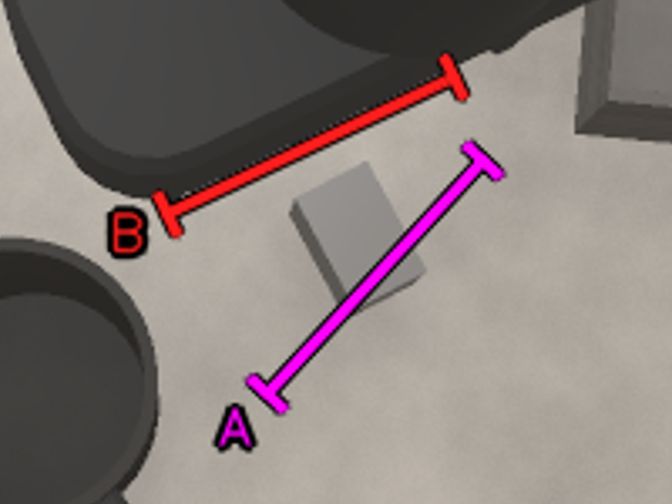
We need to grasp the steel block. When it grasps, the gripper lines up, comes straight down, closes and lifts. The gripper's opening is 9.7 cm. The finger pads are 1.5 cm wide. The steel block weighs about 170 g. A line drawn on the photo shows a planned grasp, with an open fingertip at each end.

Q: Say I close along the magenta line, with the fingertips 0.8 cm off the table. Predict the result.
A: It's held firmly, and lifts cleanly.
